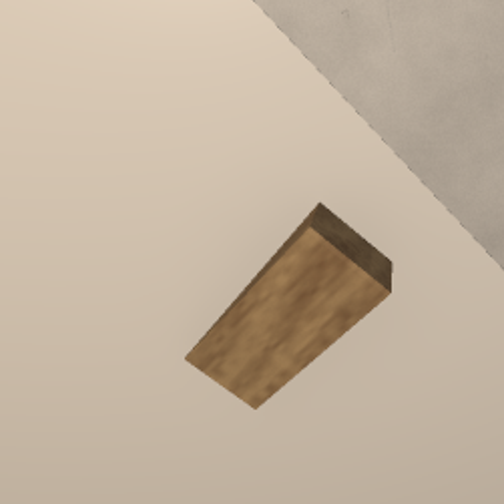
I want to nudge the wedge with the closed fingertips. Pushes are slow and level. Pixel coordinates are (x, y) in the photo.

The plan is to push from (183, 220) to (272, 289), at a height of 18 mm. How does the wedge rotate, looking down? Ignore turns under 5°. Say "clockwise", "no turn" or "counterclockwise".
no turn
